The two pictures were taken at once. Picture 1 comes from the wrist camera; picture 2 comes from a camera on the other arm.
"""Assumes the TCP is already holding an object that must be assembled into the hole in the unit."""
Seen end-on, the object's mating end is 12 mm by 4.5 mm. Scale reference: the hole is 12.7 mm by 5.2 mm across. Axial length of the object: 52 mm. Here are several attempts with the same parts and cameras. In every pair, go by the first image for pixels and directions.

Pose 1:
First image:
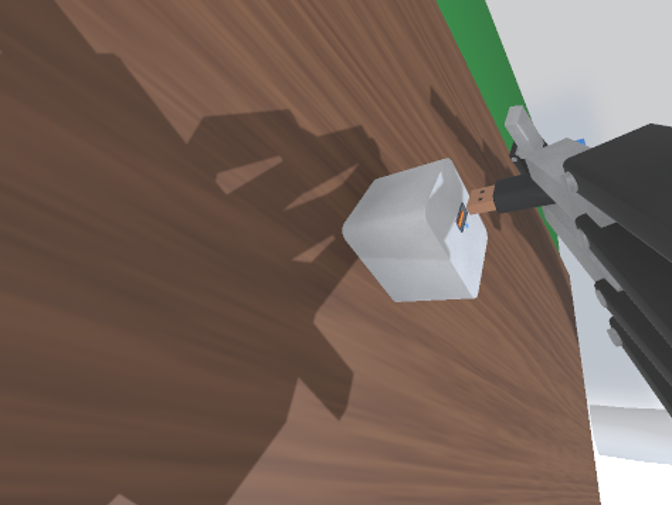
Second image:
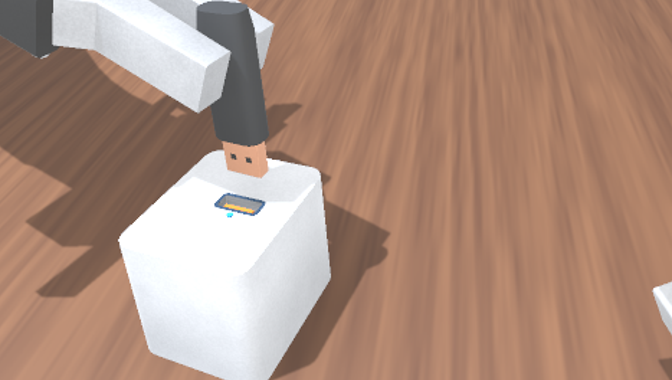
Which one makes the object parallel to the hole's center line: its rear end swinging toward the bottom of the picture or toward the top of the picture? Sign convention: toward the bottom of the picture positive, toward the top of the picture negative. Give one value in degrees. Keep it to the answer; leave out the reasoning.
0.0
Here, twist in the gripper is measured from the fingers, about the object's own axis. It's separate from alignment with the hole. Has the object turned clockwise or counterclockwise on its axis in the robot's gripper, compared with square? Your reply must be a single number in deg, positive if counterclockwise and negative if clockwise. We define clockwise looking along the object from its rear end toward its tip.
3.4
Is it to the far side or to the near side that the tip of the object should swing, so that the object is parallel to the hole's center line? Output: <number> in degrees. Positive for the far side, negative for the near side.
0.0
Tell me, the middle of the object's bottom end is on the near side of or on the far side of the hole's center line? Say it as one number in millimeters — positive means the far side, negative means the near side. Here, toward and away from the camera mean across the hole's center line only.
-4.5
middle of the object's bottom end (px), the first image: (470, 202)
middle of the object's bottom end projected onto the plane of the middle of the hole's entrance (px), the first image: (455, 205)

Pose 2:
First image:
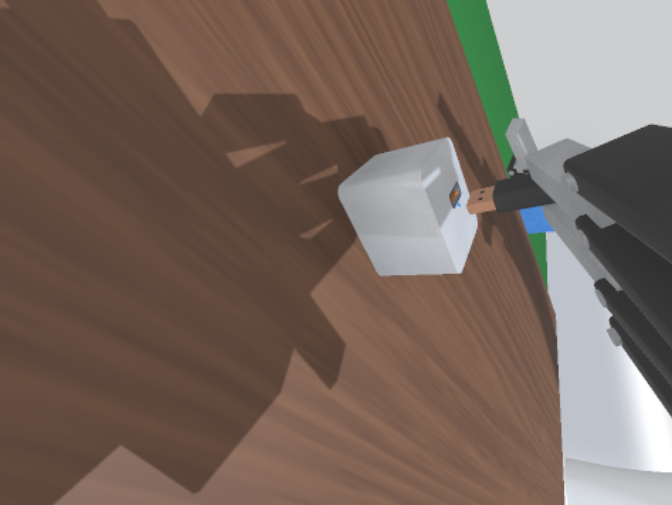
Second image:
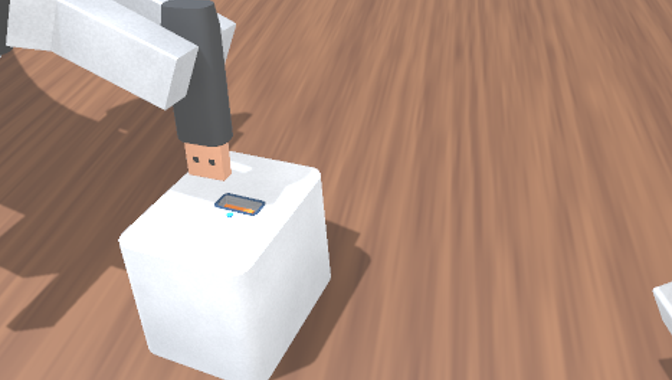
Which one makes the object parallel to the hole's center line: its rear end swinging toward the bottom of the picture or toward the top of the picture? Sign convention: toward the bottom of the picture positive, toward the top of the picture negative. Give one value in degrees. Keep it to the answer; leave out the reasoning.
3.8
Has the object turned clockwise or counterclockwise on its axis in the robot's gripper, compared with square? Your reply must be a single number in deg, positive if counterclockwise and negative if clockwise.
0.0
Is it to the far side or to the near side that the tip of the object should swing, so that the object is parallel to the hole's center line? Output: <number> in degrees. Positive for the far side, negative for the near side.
-2.1
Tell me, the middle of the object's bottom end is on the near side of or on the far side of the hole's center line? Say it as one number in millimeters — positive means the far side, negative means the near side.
-7.1
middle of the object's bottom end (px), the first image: (470, 202)
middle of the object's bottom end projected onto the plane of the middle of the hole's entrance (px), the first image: (450, 205)

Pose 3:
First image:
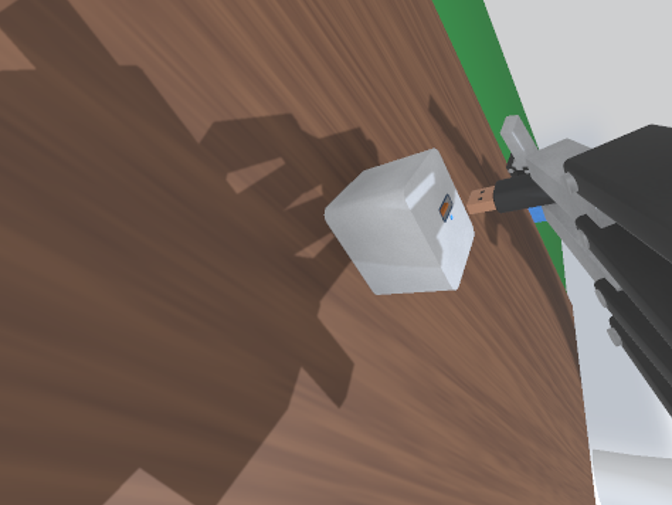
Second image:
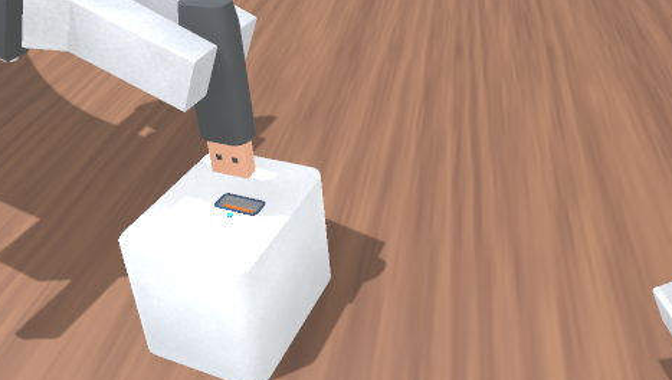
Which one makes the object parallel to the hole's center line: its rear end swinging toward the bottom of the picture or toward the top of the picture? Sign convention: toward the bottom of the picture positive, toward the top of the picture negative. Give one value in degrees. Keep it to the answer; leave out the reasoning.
0.0
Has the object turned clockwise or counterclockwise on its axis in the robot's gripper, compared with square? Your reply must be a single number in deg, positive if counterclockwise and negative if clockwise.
0.0
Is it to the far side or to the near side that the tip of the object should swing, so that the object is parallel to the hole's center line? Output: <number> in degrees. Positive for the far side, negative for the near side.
0.0
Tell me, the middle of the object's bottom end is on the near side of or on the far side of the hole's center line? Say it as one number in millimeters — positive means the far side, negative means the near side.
0.0
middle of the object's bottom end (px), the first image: (470, 202)
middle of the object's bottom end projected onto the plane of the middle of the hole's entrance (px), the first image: (446, 207)

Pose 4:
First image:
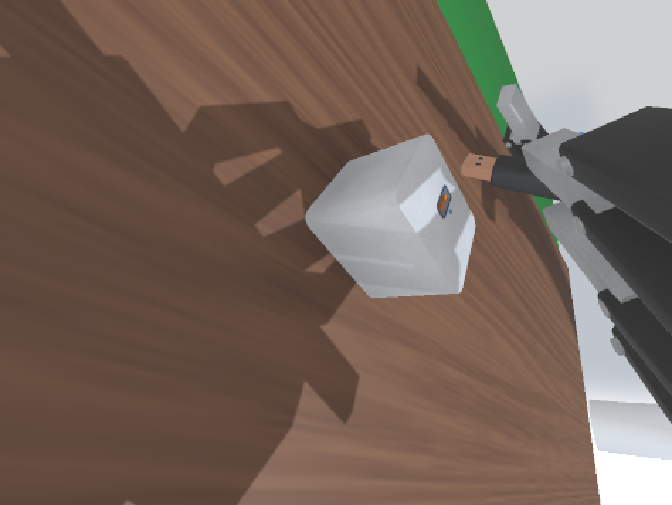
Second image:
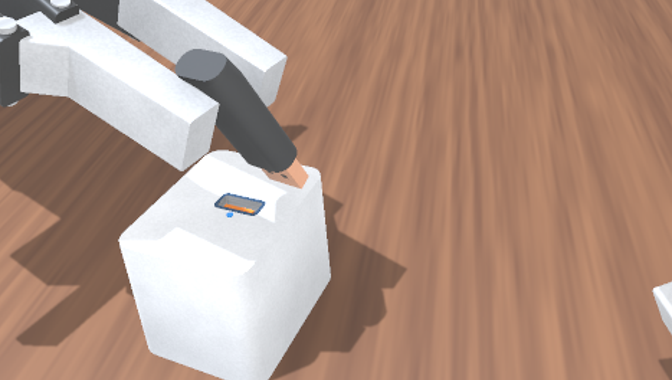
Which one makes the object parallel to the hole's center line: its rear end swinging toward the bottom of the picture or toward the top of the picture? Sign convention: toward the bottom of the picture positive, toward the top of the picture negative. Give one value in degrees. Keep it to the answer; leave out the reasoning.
-25.8
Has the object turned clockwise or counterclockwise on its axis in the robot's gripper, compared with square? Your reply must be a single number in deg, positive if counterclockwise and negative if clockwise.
-3.3
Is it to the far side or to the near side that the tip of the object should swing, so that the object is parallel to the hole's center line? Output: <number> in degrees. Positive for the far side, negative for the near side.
9.0
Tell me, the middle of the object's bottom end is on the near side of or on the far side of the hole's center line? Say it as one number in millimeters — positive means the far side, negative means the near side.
9.0
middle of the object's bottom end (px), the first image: (464, 163)
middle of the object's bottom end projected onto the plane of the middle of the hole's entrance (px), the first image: (445, 169)
